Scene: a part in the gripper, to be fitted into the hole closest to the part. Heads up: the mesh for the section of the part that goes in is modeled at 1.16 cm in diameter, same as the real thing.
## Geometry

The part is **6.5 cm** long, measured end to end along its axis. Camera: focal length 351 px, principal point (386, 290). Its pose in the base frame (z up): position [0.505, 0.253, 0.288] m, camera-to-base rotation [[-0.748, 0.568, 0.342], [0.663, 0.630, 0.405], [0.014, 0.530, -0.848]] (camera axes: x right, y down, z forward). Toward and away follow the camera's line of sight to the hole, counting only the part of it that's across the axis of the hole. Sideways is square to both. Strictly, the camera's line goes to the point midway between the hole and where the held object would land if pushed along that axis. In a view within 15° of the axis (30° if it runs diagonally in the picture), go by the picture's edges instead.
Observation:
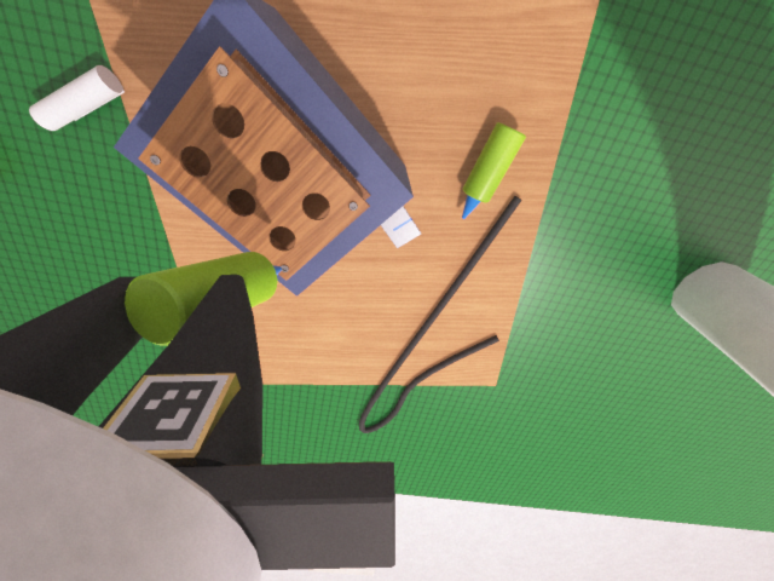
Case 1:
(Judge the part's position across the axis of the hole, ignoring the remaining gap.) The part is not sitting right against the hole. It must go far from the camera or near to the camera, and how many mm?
Near to the camera, by 1.5 mm.
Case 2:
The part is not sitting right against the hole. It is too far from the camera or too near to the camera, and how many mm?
Too far from the camera, by 1.5 mm.
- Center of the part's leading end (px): (279, 268)
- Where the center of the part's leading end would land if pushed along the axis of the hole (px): (291, 246)
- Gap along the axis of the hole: 23.5 mm
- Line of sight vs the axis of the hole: 28.0 degrees
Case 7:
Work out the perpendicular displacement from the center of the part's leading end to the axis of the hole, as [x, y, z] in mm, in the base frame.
[-0.1, -5.6, 0.0]
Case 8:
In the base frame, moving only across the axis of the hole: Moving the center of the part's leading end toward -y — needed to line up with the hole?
Yes
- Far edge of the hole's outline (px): (276, 249)
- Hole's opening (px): (282, 238)
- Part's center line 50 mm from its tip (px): (193, 298)
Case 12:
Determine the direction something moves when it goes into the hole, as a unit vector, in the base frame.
[0.00, 0.00, -1.00]
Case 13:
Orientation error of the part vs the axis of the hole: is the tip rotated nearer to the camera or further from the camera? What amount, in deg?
Further, 5.6 degrees
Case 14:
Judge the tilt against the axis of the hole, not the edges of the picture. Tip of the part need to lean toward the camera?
Yes
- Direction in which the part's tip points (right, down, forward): [0.26, -0.24, 0.93]
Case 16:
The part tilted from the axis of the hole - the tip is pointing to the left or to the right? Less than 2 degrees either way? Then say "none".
Right
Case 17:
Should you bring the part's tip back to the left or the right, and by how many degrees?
The left, 22.9°
